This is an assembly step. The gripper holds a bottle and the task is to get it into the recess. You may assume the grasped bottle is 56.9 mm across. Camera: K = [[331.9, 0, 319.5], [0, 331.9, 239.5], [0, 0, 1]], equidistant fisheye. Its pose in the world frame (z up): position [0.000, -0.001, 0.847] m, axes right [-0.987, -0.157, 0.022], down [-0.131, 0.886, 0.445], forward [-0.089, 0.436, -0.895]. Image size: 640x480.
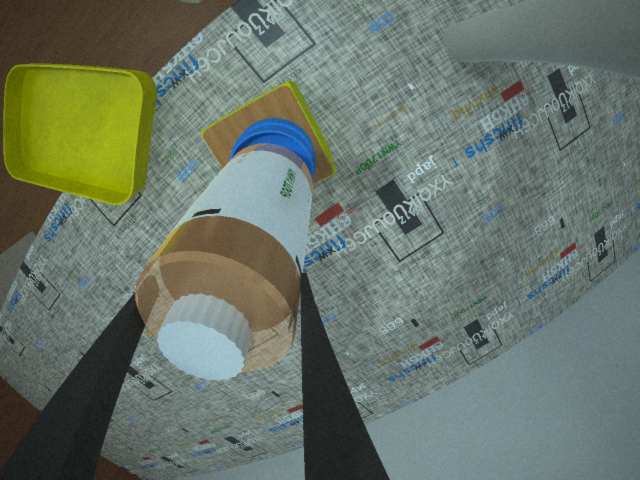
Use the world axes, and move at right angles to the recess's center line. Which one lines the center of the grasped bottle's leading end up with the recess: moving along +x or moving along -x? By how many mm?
0.6 mm +x
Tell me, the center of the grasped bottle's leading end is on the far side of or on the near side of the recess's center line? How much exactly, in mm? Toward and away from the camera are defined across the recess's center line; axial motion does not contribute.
1.1 mm to the near side
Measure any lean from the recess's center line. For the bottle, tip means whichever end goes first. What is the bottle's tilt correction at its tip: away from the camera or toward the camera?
The tip needs 3° away from the camera.
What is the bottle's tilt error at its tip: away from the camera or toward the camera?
The tip is off by 3° toward the camera.
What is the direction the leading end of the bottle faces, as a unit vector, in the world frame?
[-0.04, -0.10, -0.99]
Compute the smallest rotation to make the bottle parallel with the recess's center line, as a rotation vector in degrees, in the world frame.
[2, -5, 0]
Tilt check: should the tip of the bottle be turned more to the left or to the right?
left
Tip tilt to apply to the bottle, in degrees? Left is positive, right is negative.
+4°
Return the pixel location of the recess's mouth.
(270, 173)
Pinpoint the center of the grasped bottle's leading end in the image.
(267, 186)
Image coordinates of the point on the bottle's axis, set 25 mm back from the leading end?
(260, 203)
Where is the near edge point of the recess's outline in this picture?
(280, 133)
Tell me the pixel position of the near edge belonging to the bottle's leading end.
(277, 147)
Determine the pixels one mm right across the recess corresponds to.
1.4
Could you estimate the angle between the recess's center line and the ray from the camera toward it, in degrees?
19
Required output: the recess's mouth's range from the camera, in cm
23.6 cm
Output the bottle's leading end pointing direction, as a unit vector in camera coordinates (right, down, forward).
[0.03, -0.52, 0.85]
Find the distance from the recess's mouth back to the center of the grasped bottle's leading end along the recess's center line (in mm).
28.5
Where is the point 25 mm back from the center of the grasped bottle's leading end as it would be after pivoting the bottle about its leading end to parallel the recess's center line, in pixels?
(263, 202)
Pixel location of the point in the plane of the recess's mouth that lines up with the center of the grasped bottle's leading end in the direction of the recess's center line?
(271, 171)
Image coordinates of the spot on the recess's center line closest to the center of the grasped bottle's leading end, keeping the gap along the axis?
(266, 187)
